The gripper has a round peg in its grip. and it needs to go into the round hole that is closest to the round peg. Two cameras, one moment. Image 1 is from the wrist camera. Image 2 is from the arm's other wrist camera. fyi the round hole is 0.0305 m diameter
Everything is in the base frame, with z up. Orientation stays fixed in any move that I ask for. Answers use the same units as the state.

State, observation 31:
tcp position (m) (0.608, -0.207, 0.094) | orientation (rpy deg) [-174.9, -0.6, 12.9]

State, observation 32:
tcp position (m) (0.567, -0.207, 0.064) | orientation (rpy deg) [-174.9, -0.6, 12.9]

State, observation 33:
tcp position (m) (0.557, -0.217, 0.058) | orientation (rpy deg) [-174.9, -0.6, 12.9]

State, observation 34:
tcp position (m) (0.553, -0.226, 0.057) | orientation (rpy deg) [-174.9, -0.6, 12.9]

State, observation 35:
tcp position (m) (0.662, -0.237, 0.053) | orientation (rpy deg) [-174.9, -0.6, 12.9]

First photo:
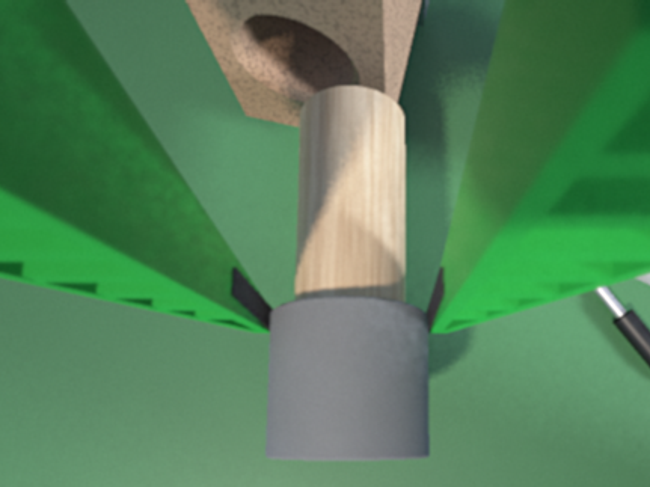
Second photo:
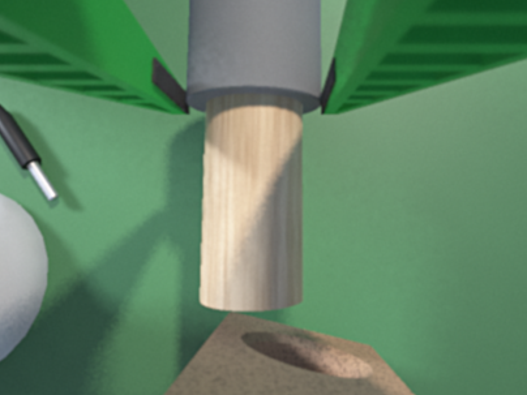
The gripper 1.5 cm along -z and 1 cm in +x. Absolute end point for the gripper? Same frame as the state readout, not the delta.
(0.672, -0.237, 0.038)
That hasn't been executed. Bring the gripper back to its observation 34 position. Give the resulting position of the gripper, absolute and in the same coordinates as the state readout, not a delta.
(0.553, -0.226, 0.057)
